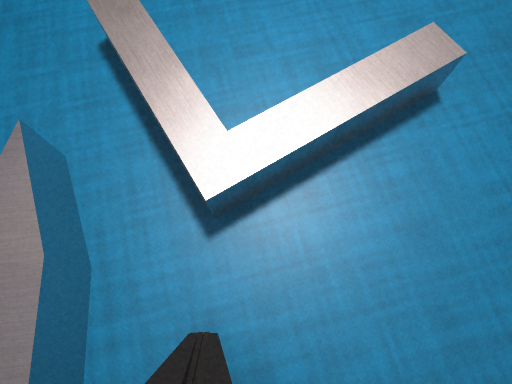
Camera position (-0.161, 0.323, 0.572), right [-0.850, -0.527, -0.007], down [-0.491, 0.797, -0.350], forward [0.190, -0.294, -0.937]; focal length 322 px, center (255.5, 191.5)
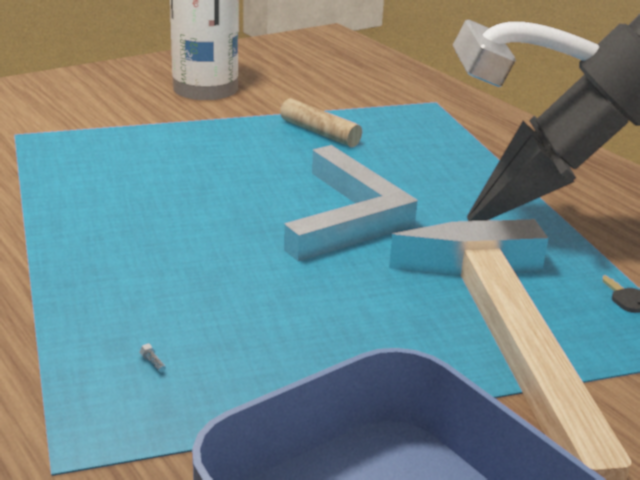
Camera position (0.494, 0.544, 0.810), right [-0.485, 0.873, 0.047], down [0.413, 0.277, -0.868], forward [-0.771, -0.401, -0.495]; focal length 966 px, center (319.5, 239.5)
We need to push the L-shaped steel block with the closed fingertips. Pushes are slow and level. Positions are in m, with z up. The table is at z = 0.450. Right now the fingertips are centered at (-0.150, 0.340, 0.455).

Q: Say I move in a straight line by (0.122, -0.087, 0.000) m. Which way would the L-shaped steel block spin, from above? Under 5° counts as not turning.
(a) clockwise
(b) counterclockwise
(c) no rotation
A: c
